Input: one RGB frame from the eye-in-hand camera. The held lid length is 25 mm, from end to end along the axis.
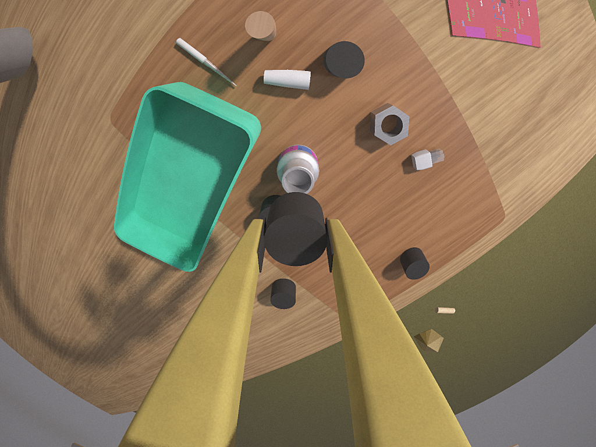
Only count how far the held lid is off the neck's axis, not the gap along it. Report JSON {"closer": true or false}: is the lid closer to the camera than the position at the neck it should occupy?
{"closer": true}
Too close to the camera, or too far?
Too close.
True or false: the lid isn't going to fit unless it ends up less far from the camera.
False
